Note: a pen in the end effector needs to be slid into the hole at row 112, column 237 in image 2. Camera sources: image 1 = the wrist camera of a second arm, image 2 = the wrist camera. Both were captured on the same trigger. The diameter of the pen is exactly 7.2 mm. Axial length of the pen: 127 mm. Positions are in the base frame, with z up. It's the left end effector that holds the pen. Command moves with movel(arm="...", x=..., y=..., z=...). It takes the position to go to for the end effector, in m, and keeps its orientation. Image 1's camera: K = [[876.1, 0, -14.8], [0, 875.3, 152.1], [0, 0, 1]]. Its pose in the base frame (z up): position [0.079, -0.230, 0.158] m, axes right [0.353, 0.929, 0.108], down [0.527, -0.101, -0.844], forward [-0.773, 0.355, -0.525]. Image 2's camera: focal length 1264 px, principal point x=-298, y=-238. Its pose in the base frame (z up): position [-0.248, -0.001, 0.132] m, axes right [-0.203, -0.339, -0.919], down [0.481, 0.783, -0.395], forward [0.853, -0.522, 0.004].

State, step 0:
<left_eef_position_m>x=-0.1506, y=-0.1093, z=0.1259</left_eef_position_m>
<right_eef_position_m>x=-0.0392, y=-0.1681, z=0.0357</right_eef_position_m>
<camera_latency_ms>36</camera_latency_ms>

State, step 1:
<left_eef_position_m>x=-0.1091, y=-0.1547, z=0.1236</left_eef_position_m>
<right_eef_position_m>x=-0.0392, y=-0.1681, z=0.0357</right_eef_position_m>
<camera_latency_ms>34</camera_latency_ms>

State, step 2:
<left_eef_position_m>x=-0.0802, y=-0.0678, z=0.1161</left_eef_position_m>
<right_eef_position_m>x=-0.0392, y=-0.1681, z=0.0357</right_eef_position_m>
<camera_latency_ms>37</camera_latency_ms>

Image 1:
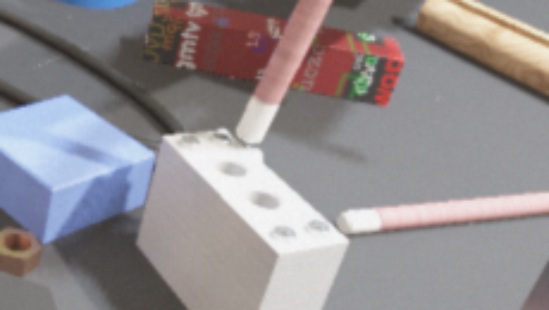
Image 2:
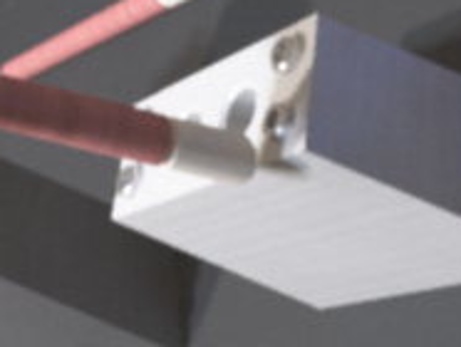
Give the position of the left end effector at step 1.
x=-0.1091, y=-0.1547, z=0.1236
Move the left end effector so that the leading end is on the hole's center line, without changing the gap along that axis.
movel(arm="left", x=-0.0713, y=-0.0787, z=0.1161)
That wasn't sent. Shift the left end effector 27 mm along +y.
movel(arm="left", x=-0.0802, y=-0.0408, z=0.1161)
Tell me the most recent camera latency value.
37 ms
